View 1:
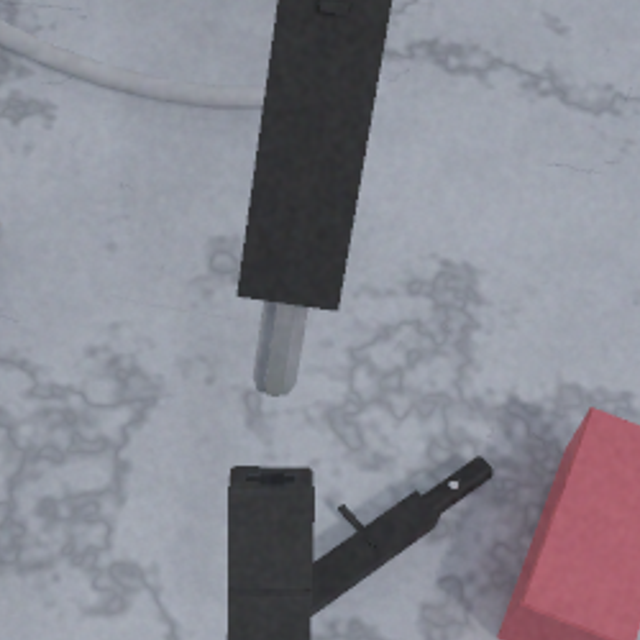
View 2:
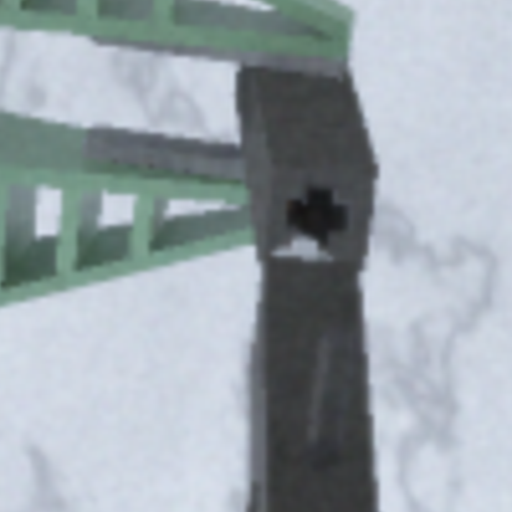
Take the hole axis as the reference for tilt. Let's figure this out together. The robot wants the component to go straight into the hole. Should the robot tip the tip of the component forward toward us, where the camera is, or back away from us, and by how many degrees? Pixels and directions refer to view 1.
Forward toward us, 2 degrees.

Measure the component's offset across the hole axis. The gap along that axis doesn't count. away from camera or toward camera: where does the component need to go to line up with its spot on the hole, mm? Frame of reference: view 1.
away from camera, 1.7 mm

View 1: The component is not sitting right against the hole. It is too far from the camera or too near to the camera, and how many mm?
Too near to the camera, by 1.7 mm.

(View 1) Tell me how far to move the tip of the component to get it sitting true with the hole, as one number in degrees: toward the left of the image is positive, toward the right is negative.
-8°

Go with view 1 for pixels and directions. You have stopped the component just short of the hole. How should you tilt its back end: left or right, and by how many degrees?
Left, 8°
